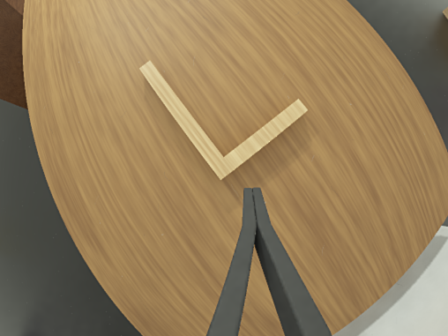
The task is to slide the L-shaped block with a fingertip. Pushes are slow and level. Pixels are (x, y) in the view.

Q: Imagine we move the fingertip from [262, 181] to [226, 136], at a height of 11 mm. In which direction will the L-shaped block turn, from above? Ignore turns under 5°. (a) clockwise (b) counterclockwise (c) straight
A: c
